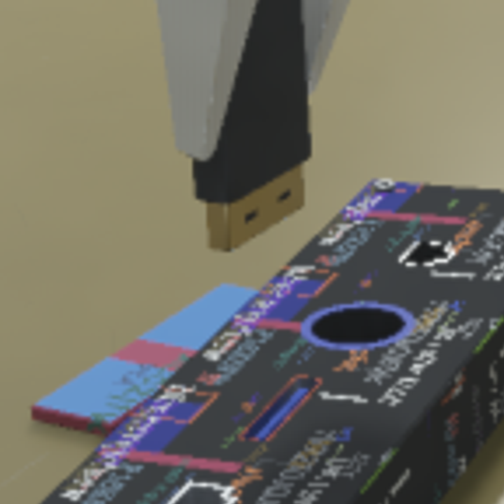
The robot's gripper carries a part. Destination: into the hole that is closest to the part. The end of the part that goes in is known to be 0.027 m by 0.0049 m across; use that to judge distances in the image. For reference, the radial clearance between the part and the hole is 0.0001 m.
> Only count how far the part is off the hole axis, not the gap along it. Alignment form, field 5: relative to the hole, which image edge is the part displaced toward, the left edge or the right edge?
Left edge

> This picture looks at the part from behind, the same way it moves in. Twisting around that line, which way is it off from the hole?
Clockwise.

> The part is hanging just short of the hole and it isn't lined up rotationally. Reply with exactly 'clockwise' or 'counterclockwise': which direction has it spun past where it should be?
clockwise

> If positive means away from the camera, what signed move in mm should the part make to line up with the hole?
+3.2 mm

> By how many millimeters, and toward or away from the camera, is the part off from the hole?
3.2 mm toward the camera.

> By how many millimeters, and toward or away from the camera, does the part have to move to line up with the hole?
3.2 mm away from the camera.
